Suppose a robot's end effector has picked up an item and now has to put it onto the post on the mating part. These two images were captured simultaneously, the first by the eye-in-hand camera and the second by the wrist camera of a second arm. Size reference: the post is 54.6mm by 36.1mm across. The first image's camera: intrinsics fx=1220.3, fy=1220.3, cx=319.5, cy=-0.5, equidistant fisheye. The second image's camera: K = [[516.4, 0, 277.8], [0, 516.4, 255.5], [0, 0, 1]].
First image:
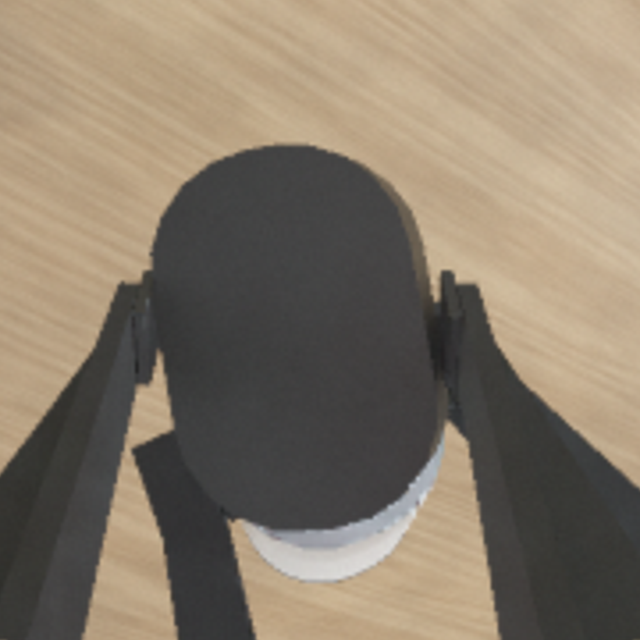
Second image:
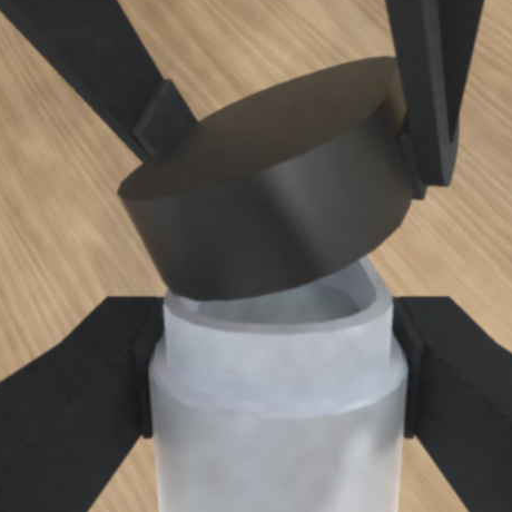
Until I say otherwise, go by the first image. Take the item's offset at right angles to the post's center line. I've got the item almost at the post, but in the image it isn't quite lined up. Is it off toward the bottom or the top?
top
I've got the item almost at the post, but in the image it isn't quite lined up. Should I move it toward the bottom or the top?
bottom
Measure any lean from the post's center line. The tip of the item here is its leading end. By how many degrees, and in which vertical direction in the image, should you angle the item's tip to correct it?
19° down
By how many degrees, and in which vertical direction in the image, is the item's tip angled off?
19° up
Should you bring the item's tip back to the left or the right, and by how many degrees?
The left, 12°
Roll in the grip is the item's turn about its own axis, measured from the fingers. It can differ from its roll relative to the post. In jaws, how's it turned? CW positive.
-10°
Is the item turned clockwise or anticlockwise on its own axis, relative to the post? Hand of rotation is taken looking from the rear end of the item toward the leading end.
Clockwise
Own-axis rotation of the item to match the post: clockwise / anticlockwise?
Anticlockwise
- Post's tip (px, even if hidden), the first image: (300, 374)
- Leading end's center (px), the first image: (312, 333)
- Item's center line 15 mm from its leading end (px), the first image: (291, 339)
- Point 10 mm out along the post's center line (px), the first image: (299, 360)
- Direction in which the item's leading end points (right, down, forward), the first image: [0.21, 0.21, 0.96]
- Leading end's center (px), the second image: (298, 201)
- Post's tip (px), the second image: (278, 272)
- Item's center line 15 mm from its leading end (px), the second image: (270, 121)
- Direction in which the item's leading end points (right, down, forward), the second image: [0.33, 0.84, 0.43]
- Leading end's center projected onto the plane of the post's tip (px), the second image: (298, 268)
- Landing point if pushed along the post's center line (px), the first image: (313, 353)
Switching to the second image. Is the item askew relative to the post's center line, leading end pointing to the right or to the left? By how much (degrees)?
Right, 19 degrees
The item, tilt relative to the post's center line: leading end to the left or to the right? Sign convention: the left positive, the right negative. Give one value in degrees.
-19
